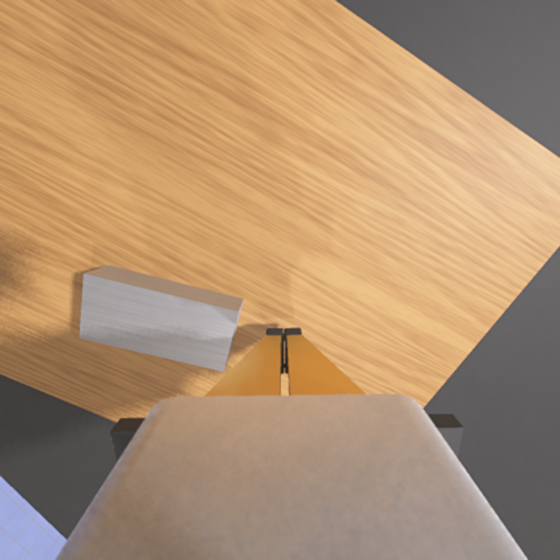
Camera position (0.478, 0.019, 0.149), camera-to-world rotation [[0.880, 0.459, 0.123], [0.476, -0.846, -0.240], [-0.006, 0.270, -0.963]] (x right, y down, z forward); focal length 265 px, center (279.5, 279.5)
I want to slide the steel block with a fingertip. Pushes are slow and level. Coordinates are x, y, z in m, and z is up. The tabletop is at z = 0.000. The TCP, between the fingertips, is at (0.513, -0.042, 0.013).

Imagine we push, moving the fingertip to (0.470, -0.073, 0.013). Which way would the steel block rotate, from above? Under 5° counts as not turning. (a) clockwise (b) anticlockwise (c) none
a

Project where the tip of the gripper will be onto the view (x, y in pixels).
(193, 344)
